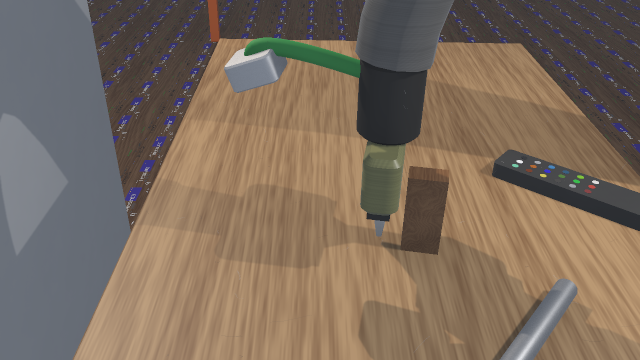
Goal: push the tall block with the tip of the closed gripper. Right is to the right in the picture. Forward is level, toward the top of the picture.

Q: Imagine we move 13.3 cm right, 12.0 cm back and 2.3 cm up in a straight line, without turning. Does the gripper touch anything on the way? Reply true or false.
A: true
